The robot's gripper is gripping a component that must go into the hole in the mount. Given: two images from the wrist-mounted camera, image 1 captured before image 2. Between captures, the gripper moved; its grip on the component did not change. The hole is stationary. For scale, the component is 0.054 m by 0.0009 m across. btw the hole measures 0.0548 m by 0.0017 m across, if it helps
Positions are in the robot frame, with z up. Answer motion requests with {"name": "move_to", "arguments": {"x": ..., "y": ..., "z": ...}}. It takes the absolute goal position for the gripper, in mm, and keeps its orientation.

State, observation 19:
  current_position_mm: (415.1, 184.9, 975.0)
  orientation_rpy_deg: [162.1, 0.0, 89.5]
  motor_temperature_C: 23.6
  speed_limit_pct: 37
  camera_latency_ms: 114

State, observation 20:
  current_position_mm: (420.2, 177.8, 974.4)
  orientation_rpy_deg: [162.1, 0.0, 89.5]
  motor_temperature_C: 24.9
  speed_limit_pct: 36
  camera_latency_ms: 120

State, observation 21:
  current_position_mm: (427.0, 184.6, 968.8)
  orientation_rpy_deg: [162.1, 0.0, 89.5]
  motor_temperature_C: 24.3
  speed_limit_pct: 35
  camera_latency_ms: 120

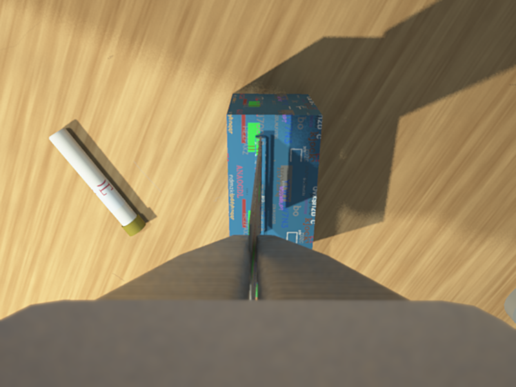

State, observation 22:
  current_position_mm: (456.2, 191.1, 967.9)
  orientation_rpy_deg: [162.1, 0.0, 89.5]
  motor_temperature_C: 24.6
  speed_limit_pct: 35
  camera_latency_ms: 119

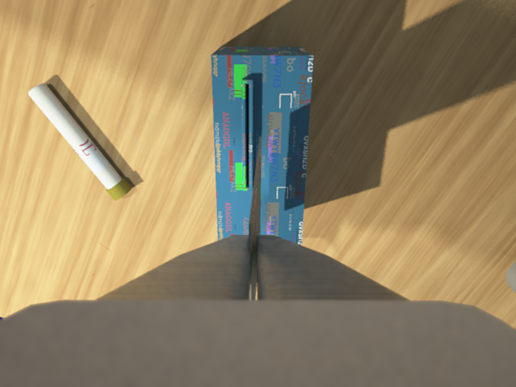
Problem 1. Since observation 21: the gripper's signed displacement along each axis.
(29.2, 6.5, -0.9)
